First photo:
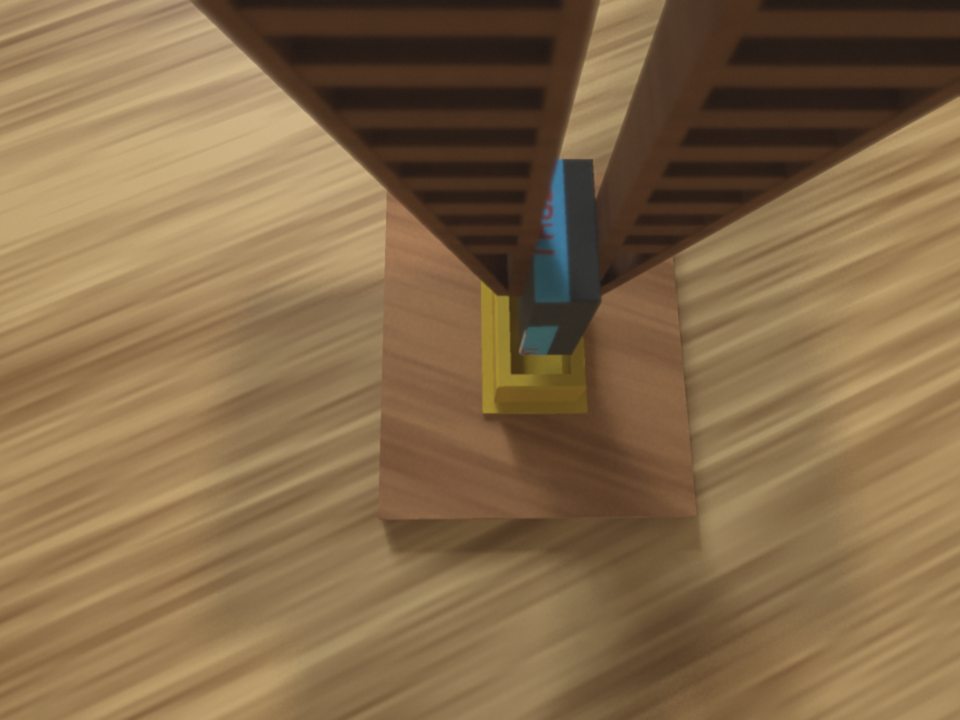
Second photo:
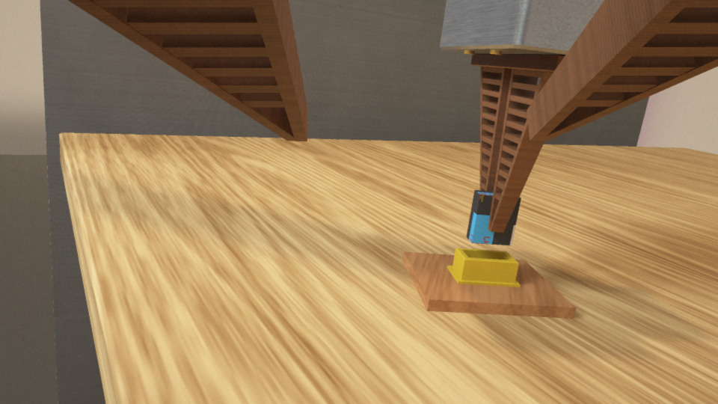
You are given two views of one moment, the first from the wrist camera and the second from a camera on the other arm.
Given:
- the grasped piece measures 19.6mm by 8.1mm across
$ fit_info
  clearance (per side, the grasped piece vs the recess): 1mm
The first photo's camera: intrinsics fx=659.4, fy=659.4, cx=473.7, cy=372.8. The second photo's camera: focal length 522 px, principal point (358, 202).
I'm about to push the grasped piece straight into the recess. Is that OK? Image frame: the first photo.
Yes. It's lined up and straight, so slide it straight in.
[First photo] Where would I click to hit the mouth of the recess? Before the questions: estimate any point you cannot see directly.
(538, 312)
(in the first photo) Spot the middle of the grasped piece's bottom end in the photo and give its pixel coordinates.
(543, 296)
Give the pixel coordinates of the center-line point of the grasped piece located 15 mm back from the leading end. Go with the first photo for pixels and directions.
(556, 256)
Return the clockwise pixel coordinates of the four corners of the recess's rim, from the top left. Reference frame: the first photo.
(507, 254), (565, 254), (571, 374), (510, 374)
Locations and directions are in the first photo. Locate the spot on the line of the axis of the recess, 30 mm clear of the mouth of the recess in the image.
(564, 231)
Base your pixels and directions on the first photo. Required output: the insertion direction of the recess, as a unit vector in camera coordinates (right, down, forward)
[-0.01, 0.25, 0.97]
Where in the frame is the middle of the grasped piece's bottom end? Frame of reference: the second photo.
(488, 241)
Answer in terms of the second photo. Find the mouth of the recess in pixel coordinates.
(486, 254)
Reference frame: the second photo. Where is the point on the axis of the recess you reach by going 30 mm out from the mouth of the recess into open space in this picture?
(498, 194)
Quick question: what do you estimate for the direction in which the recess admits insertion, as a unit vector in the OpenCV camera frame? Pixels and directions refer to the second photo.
[-0.11, 0.96, 0.26]
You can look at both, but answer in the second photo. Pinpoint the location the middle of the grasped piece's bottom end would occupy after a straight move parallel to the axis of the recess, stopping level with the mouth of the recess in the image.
(486, 254)
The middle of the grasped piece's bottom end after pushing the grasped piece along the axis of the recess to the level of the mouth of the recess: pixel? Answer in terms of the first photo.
(538, 310)
